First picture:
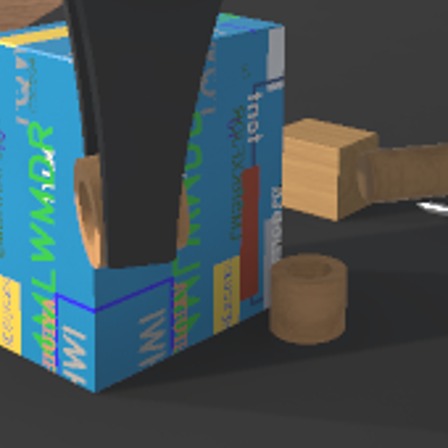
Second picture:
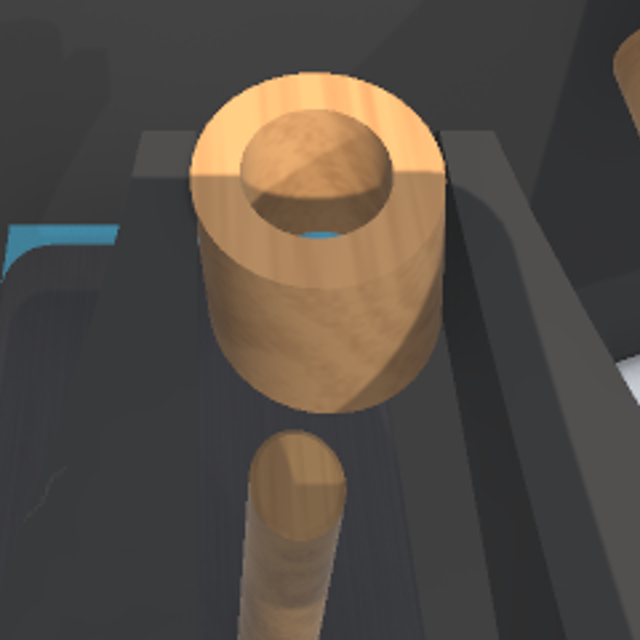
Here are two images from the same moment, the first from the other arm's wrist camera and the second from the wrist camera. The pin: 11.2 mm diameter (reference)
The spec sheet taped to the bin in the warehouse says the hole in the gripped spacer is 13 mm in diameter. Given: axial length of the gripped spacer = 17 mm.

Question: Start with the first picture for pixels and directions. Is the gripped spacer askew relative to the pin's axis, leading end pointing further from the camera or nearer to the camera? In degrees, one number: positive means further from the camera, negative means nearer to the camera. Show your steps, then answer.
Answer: If it were straight, the gripped spacer would be seen about 80° from end-on
It's seen about 76° from end-on
Its rear end leans 80 - 76 = 4° nearer to the camera, so its leading end points further from the camera
Answer: 4
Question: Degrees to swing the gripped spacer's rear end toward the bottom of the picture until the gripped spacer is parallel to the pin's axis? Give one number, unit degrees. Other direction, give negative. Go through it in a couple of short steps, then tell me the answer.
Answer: Leading end at (173, 194)
10 mm back along its center line: (123, 205)
If it were straight, that would be at (122, 199)
The difference has a component of 5.9 px toward the bottom of the picture
At about 5.16 px/mm, that's 5.9 / 5.16 = 1.1 mm
Its rear end leans asin(1.1 / 10) = 6° that way, so its leading end points toward the top of the picture
Answer: -6
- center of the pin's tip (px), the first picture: (364, 177)
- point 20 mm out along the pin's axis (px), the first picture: (273, 186)
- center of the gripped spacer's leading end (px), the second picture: (323, 294)
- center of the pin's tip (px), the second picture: (297, 480)
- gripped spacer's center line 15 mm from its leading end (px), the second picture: (317, 187)
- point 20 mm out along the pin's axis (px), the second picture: (308, 397)
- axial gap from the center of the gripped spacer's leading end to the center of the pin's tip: 40.8 mm
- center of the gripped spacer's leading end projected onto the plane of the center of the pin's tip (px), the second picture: (298, 484)
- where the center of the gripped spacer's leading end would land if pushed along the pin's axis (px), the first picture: (364, 175)
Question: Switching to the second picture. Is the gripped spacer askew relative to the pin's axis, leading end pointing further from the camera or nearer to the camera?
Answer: nearer
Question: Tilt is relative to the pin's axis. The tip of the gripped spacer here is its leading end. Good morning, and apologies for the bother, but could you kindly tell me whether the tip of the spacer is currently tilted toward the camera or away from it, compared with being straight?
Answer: Toward
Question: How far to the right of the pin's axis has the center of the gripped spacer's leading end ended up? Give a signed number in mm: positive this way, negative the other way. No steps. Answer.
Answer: 0.1
